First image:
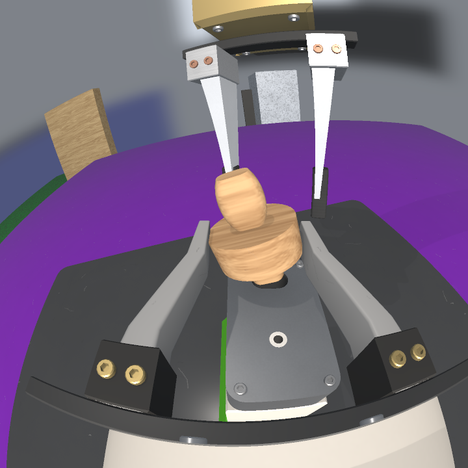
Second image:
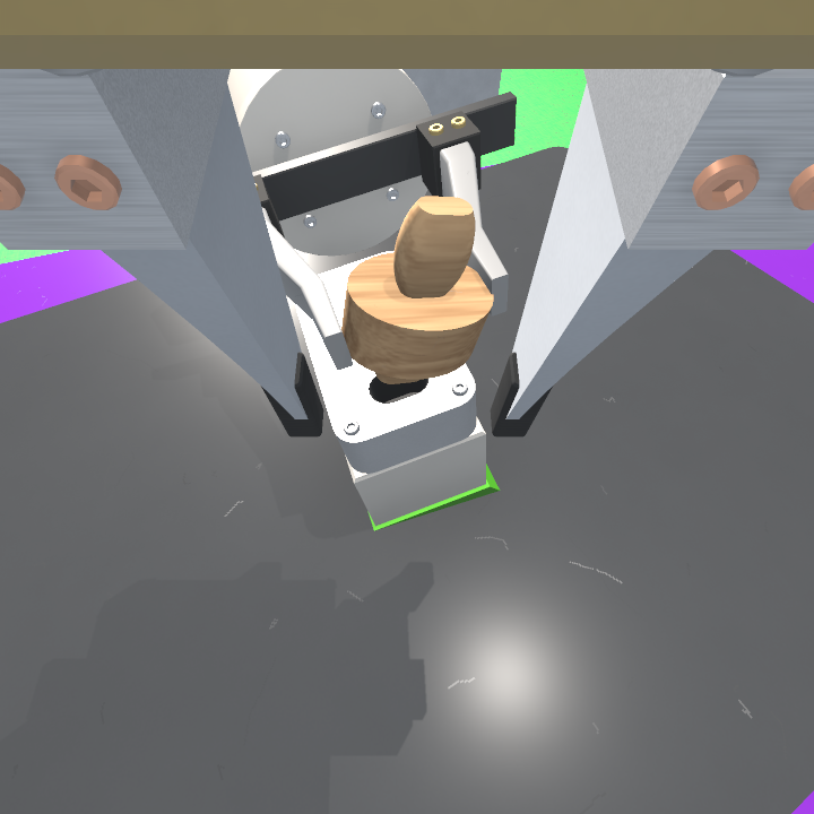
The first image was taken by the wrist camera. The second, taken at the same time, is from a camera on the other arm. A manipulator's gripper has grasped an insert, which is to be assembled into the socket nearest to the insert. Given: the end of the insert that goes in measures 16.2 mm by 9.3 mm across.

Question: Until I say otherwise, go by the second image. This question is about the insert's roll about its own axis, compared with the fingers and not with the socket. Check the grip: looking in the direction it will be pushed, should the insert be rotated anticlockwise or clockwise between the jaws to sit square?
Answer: It should be rotated anticlockwise between the jaws.
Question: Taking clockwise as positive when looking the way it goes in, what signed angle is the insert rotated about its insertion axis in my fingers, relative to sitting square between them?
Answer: 3°
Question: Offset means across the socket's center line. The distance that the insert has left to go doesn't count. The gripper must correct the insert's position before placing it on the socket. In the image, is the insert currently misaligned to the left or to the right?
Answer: To the right
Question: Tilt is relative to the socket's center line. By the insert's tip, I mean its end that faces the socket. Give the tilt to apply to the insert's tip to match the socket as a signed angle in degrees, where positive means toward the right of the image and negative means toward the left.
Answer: +19°
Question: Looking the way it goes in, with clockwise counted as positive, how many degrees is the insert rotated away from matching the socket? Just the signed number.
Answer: +2
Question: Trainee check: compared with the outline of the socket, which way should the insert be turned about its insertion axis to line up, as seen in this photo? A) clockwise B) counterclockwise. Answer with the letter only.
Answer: B
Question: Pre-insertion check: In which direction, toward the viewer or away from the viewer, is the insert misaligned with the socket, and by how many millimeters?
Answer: Away from the viewer, 1.5 mm
